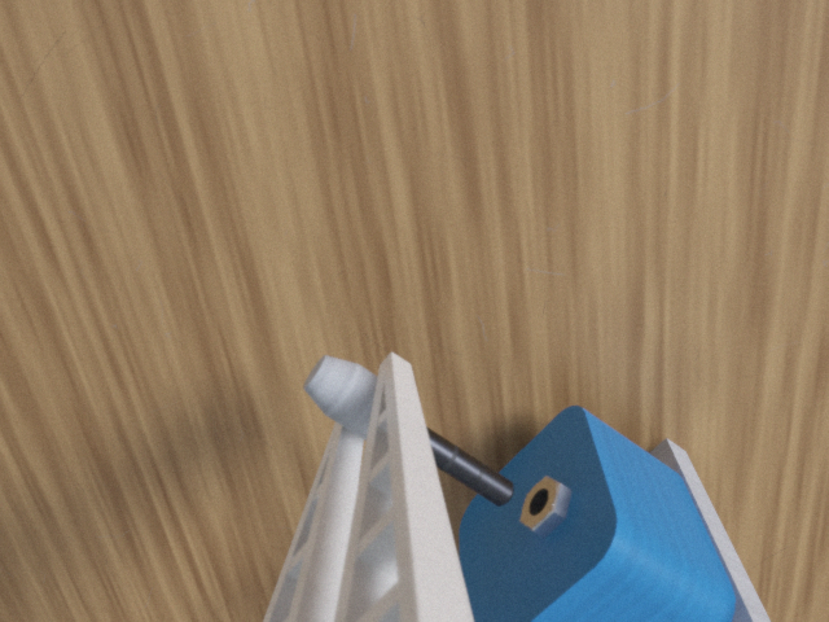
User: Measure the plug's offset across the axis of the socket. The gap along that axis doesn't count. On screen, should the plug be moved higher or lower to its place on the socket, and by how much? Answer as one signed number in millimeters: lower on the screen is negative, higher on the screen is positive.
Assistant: +3 mm
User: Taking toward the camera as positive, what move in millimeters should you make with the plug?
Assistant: -2 mm
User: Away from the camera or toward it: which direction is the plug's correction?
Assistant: Away from the camera.
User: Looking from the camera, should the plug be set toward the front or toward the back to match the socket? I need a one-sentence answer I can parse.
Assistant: It should be set toward the back.
